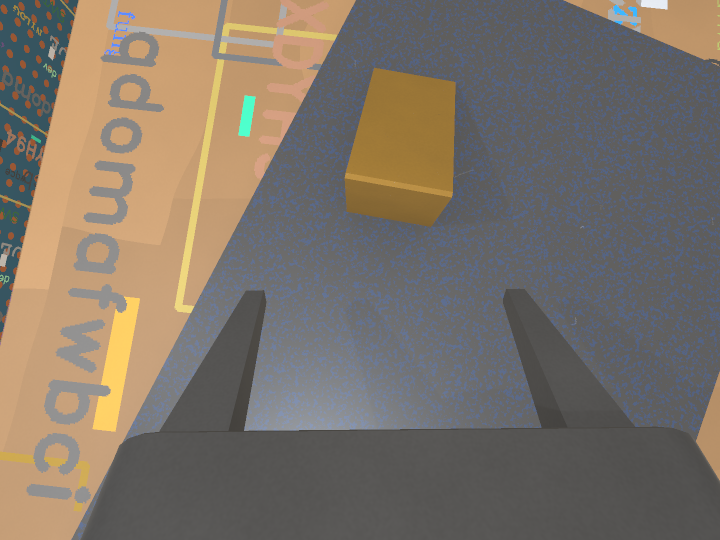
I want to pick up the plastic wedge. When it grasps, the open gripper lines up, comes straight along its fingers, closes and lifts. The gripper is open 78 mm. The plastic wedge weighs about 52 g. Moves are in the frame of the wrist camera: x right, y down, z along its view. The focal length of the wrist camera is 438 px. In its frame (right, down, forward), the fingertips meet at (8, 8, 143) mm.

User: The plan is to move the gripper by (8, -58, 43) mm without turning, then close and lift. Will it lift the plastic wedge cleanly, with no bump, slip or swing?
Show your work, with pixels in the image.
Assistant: Open fingertips: (305, 152) and (489, 152)
Their height above the table: 10 mm
Way in: clear.
The fingers overlap it by 41 mm from their tips.
Width at the pads: 42 mm
Once gripped, the pads press on it about 5° from head-on.
Weight: about 52 g
Center of mass: (401, 154)
The pads can hold that.
Answer: Yes.
